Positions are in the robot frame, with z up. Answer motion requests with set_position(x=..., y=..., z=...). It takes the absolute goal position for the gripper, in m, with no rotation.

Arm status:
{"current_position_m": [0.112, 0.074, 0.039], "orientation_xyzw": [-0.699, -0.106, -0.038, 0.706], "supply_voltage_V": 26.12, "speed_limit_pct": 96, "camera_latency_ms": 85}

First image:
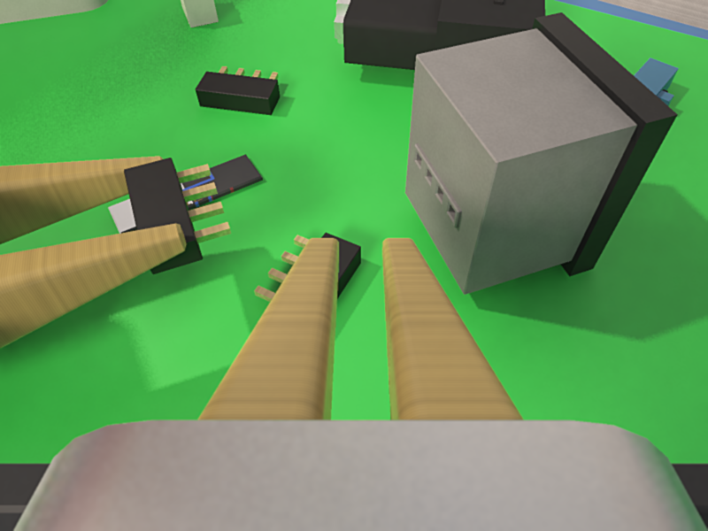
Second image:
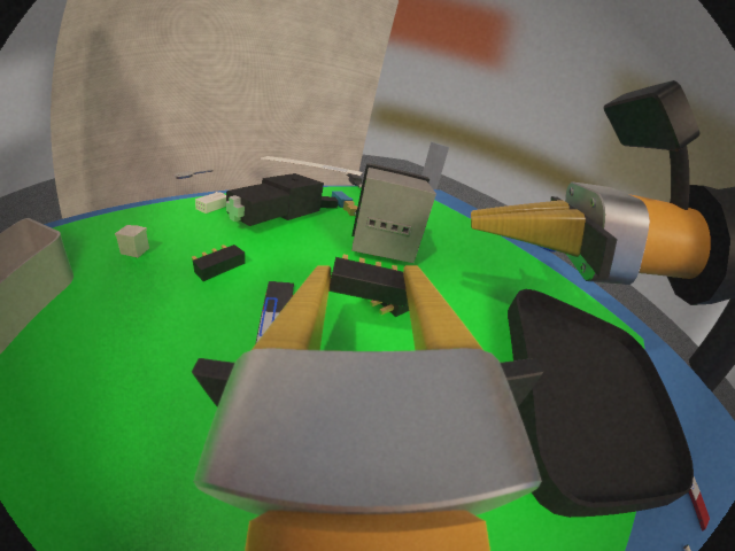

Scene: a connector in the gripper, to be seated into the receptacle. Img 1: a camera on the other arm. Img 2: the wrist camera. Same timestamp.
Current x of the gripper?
0.112
